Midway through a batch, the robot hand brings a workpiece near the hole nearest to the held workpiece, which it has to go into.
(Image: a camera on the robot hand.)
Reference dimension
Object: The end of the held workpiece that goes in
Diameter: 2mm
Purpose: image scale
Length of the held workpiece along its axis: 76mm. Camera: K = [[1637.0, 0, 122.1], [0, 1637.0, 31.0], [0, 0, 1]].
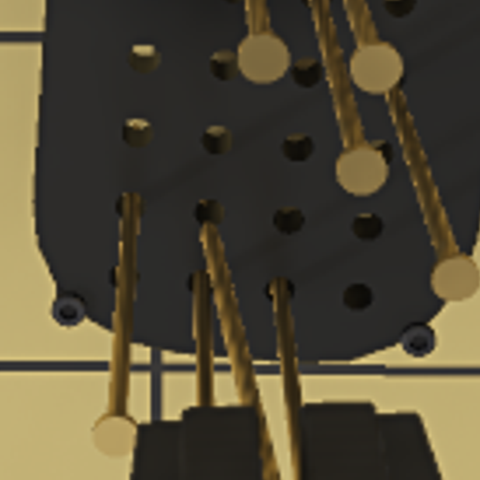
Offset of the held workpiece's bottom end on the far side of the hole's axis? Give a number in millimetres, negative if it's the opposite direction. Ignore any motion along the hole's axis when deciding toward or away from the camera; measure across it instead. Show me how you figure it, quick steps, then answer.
Leading end at (206,221), hole at (217,140)
Gap along the axis ≈ 17.9 mm
Pushed straight in, it lands at (204,156)
Its miss has a component of 15.0 px to the far side
Scale that way ≈ 7.65 px/mm
Offset = 15.0 / 7.65 = 2.0 mm
Answer: +2.0
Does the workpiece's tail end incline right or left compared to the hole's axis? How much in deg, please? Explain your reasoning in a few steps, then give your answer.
Leading end at (206,221)
30 mm back along its center line: (240,360)
If it were straight, that would be at (212,363)
The difference has a component of 28.3 px right
At about 10.78 px/mm, that's 28.3 / 10.78 = 2.6 mm
Its tail end leans asin(2.6 / 30) = 5° that way, so its leading end points left
Answer: Right, 5°
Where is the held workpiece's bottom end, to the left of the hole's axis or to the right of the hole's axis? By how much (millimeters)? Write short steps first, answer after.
Leading end at (206,221), hole at (217,140)
Gap along the axis ≈ 17.9 mm
Pushed straight in, it lands at (204,156)
Its miss has a component of 13.7 px left
Scale that way ≈ 8.32 px/mm
Offset = 13.7 / 8.32 = 1.6 mm
Answer: Left, 1.6 mm
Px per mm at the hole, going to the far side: 7.7
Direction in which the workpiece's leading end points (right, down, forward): [-0.05, -0.32, 0.95]
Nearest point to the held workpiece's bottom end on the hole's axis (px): (221,204)
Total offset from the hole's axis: 2.6 mm
